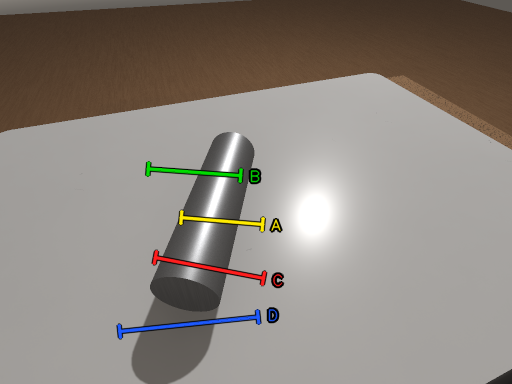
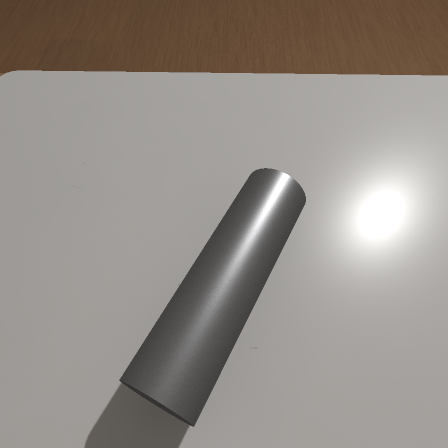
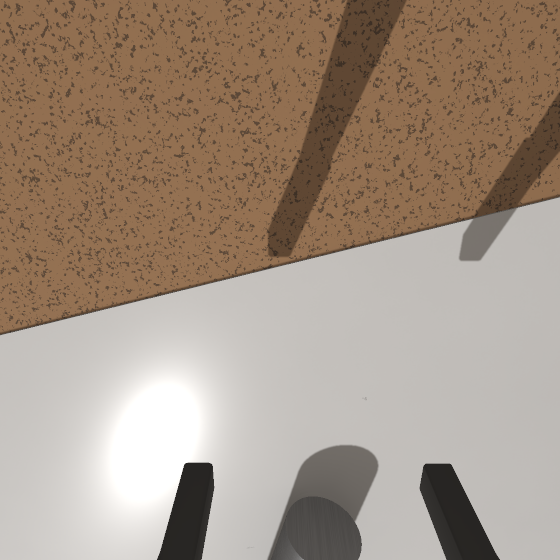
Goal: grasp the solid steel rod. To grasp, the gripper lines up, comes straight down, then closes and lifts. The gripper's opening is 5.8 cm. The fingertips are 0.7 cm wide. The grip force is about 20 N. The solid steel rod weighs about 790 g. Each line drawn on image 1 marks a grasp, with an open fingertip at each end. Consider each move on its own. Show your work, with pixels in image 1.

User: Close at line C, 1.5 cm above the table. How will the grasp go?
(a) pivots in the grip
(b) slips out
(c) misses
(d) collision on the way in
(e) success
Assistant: Open fingertips: (155, 257) and (263, 278)
Way in: clear.
The fingers overlap it by 1.9 cm from their tips.
Width at the pads: 3.3 cm
Once gripped, the pads press on it about 5° from head-on.
Weight: about 790 g
Center of mass: (214, 206), 4.1 cm horizontally from the middle of where it's gripped
That's more twist than the pads can resist.
Answer: a

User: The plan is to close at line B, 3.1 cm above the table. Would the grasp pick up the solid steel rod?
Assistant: Open fingertips: (148, 168) and (240, 175)
Way in: clear.
The fingers overlap it by 0.2 cm from their tips.
They only catch its edge, so the first finger pushes it aside.
Answer: No
